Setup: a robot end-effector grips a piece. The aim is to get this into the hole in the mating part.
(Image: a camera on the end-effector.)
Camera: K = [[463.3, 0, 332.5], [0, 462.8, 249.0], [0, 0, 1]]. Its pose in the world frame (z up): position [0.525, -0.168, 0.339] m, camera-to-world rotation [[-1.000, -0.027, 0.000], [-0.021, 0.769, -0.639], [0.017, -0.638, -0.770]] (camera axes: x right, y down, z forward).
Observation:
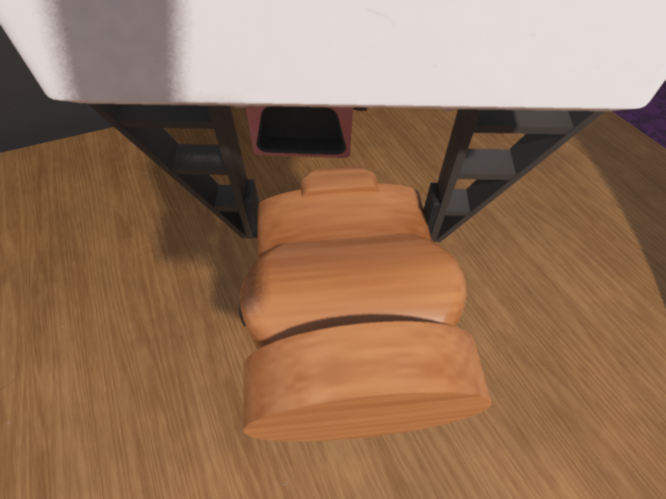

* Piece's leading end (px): (336, 183)
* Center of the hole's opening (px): (300, 131)
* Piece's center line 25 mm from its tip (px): (345, 249)
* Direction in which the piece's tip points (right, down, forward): [-0.10, -0.84, 0.53]
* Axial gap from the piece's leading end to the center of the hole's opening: 23.5 mm
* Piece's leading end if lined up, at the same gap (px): (295, 183)
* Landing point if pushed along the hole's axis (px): (338, 131)
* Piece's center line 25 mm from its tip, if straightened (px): (334, 249)
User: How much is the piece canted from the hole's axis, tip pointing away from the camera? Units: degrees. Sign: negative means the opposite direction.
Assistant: 1
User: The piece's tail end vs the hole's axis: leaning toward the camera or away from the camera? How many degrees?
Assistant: 1 deg toward
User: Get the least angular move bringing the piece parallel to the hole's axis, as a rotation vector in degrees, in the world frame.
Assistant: [0, -1, -7]
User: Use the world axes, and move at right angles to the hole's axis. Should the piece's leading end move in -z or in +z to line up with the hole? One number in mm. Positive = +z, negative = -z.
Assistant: -0.6
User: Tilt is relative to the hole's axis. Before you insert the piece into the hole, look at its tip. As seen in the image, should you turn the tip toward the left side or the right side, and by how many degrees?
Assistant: The right side, 7 degrees
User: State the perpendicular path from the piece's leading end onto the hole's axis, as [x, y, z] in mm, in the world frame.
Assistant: [13.0, -0.1, -0.6]
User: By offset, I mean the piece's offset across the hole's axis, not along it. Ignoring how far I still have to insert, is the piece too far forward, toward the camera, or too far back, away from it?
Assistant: It's too far forward.
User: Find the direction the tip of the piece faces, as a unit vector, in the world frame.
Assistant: [0.12, -0.98, 0.12]
